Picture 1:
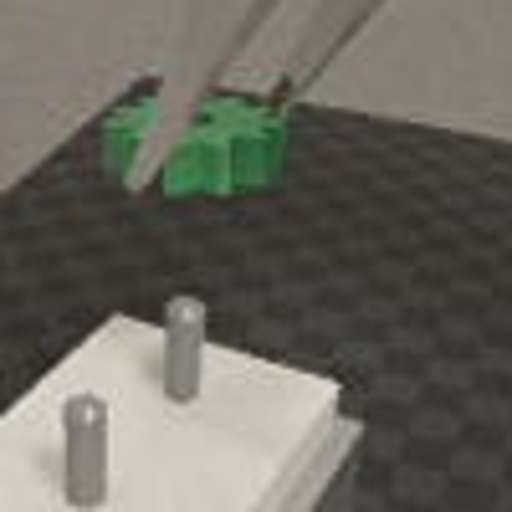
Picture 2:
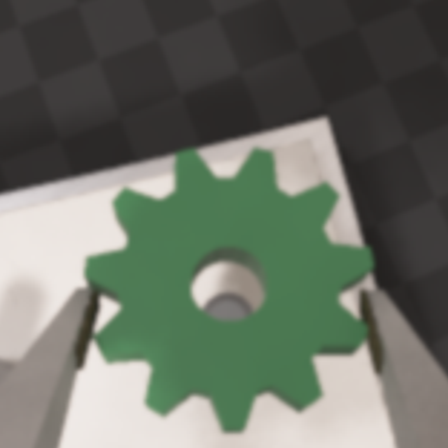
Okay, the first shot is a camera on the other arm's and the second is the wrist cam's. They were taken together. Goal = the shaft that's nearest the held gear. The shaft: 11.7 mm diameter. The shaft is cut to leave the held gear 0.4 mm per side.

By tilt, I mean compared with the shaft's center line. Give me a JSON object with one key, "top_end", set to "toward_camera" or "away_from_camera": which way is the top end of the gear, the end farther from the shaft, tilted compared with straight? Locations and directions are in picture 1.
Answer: {"top_end": "away_from_camera"}

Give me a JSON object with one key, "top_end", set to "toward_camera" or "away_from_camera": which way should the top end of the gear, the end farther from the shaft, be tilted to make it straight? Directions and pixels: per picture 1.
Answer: {"top_end": "toward_camera"}
